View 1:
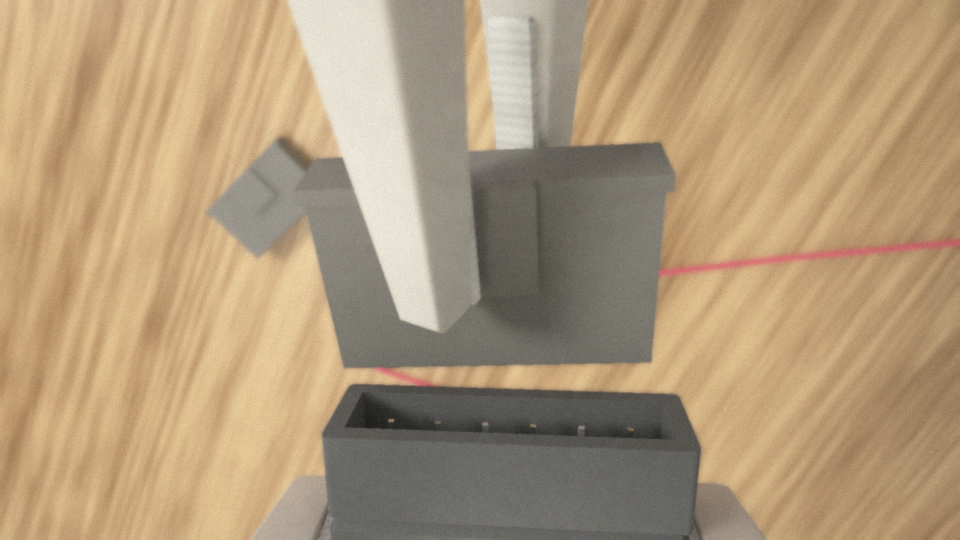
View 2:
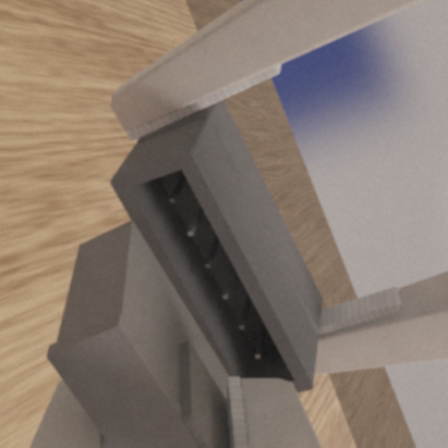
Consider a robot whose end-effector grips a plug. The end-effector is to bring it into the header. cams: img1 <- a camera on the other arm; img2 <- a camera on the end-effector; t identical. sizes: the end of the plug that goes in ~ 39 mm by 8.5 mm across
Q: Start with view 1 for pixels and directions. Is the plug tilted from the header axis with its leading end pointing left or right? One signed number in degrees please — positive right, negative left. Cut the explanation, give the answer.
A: 3
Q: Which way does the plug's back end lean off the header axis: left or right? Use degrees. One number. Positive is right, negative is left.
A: -3
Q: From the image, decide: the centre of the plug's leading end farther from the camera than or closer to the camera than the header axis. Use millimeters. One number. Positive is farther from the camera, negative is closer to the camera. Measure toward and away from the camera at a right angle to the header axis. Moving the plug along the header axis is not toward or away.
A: 7.0
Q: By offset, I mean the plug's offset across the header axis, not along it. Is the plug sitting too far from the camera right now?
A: Yes
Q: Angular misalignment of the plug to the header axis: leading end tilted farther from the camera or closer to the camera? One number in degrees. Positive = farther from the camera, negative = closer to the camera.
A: 15
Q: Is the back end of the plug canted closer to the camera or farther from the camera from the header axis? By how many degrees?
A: closer, 15 deg
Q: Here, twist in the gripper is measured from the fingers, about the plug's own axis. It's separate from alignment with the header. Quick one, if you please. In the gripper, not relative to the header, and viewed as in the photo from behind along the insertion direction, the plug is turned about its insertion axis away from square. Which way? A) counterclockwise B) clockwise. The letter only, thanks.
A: A
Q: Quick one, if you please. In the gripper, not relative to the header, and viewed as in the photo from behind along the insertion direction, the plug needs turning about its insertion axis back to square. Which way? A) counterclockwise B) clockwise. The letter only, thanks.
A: B
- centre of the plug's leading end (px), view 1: (495, 346)
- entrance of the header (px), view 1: (509, 414)
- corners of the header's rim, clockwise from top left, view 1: (362, 391), (663, 401), (677, 439), (344, 427)
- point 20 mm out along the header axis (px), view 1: (510, 260)
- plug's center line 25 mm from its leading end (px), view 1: (482, 171)
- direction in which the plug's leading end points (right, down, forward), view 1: [0.07, 0.84, 0.53]
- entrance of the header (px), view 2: (214, 287)
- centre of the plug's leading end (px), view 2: (171, 333)
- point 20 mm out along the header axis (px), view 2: (183, 381)
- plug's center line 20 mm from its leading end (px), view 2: (171, 433)
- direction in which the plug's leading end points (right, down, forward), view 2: [0.04, -0.38, 0.92]
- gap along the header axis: 6.1 mm
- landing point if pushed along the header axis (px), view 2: (180, 308)
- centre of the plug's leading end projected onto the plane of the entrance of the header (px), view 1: (495, 387)
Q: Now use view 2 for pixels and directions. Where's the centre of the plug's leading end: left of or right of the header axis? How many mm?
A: left, 3.7 mm
